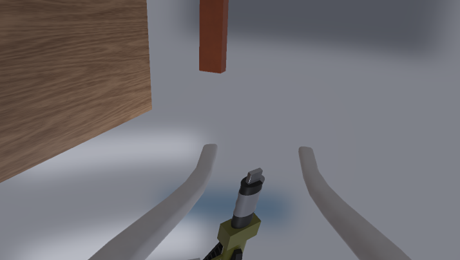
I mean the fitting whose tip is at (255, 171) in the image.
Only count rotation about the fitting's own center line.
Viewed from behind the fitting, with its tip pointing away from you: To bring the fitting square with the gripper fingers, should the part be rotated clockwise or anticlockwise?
anticlockwise

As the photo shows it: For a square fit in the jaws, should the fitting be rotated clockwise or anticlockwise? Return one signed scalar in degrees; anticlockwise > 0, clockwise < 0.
-16

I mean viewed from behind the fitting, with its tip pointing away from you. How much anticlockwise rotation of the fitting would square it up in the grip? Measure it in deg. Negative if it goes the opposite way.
16
